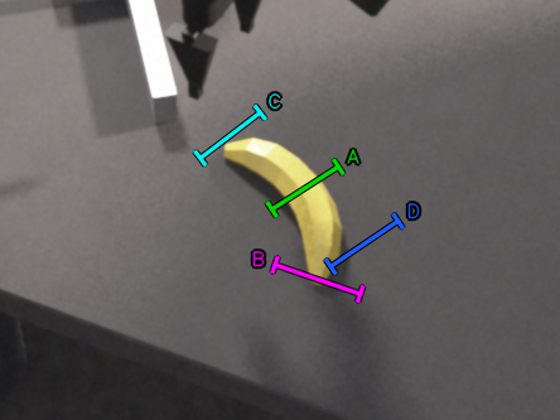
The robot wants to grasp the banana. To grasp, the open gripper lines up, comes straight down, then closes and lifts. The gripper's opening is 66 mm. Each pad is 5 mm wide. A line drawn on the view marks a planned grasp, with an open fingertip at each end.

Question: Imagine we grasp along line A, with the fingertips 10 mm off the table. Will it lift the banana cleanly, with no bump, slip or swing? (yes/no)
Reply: yes
